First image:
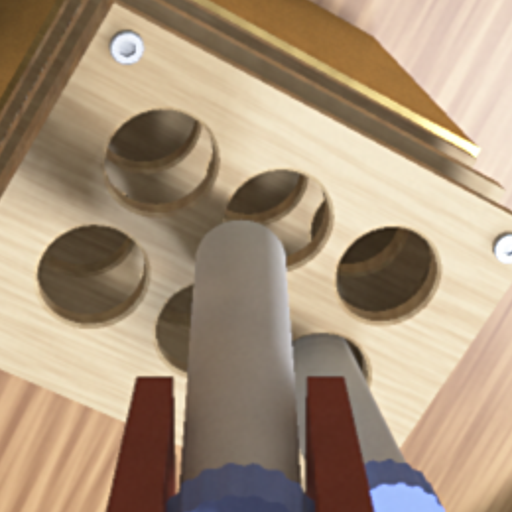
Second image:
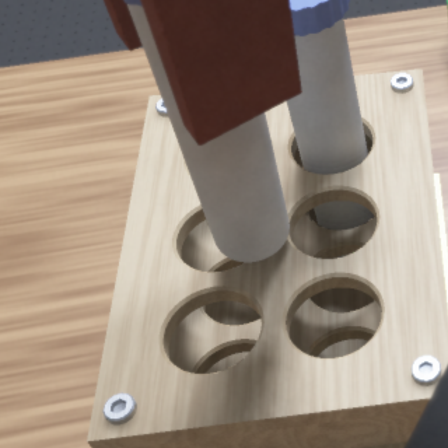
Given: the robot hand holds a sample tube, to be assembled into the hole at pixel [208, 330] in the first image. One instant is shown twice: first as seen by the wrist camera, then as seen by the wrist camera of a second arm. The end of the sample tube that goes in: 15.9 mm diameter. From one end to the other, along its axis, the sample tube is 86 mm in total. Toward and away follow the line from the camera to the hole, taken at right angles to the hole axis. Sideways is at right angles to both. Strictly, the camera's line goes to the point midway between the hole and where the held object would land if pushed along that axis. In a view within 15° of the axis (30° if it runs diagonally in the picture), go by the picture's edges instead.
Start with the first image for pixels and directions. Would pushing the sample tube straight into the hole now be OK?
Not yet. Swing the sample tube's rear end 9 deg right and 4 deg farther from the camera, pivoting on its tip. Shift the sample tube 9.7 mm left and 14.0 mm farther from the camera. Then slide it straight in.
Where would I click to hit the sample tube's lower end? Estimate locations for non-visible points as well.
(240, 259)
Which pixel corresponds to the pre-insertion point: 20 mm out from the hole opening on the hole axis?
(226, 386)
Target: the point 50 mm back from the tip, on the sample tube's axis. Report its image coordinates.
(240, 406)
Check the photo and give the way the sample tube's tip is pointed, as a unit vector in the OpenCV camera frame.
[0.00, -0.31, 0.95]
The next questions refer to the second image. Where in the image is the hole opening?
(332, 221)
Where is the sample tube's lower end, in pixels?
(252, 231)
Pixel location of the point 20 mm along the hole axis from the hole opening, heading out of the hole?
(318, 161)
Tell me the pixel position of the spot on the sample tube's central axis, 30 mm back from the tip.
(229, 153)
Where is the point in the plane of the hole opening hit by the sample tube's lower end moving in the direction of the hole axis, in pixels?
(256, 244)
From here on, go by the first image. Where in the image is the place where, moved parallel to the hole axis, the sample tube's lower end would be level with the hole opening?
(236, 248)
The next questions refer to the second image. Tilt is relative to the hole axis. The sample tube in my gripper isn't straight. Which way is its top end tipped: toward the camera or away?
Toward the camera.
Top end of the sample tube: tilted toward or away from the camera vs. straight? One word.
toward
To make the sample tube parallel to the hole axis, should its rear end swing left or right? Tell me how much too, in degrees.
Left, 2 deg
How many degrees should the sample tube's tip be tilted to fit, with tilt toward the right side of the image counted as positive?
2°
